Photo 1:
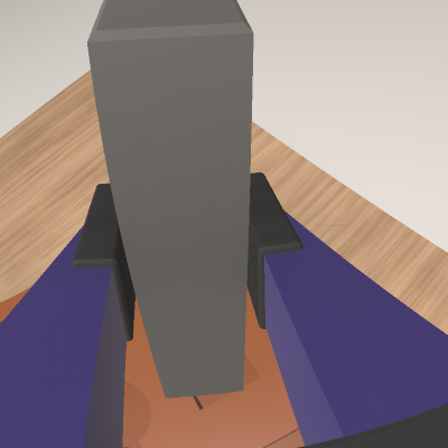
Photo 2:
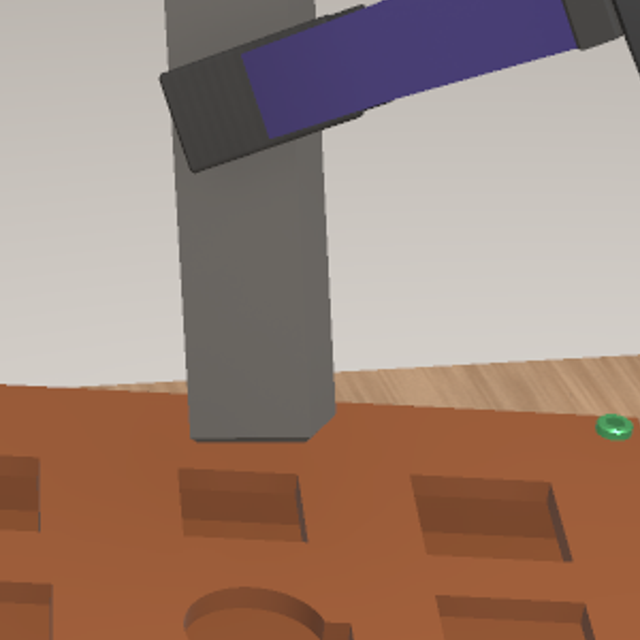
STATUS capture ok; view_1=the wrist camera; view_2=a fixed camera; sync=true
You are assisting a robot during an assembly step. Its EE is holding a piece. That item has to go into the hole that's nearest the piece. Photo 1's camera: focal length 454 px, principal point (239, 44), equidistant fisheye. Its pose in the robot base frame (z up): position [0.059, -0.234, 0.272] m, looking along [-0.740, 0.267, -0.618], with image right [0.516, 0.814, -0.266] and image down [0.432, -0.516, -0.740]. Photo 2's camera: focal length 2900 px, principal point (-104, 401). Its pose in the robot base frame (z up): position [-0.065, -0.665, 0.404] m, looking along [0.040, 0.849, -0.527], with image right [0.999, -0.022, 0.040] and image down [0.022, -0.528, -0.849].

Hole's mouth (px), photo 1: (214, 367)
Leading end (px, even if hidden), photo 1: (200, 365)
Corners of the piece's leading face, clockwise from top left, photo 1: (165, 341), (228, 335), (238, 389), (169, 396)
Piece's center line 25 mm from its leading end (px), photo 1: (194, 319)
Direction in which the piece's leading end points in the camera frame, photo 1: [-0.01, 0.92, 0.39]
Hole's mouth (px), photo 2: (241, 504)
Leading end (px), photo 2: (264, 432)
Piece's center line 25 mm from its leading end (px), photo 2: (256, 283)
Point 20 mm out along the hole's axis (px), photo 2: (254, 404)
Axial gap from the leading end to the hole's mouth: 14.7 mm
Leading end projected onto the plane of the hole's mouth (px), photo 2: (255, 505)
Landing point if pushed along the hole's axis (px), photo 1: (217, 373)

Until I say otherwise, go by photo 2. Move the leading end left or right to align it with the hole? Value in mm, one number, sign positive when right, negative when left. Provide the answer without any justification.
-2.2

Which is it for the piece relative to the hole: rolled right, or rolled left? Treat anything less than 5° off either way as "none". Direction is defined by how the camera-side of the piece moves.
Left

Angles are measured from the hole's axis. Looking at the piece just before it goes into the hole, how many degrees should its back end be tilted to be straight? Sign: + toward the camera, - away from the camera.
+21°

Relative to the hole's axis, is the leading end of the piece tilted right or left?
Right

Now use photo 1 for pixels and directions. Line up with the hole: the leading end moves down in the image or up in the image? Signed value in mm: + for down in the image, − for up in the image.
-2.0

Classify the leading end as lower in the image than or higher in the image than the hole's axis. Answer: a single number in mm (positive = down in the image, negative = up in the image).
+2.0

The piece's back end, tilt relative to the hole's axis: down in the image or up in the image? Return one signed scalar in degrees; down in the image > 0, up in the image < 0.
-17

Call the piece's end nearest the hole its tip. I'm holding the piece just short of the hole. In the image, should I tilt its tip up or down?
Up
